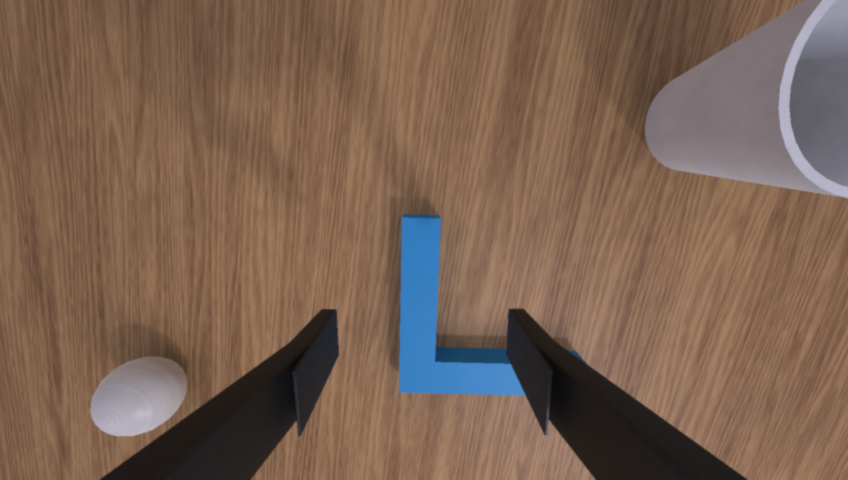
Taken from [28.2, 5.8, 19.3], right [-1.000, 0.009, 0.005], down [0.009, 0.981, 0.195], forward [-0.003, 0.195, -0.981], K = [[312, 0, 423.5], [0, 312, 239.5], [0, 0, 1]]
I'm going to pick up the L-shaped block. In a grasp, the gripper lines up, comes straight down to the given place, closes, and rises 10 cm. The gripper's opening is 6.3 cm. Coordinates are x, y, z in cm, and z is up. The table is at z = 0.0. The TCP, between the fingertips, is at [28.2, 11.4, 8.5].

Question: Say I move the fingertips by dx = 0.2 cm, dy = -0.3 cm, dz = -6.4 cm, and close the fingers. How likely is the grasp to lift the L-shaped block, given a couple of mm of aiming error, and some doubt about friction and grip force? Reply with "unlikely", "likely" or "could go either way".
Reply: unlikely

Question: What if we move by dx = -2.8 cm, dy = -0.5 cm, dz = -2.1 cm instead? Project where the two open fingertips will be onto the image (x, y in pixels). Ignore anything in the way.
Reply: [414, 297] and [559, 297]

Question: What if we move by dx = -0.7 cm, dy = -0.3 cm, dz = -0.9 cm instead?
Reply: [360, 313] and [518, 312]

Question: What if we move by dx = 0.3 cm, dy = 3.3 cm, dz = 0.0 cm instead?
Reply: [335, 409] and [495, 408]

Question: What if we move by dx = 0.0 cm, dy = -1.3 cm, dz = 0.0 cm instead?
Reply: [335, 300] and [508, 299]
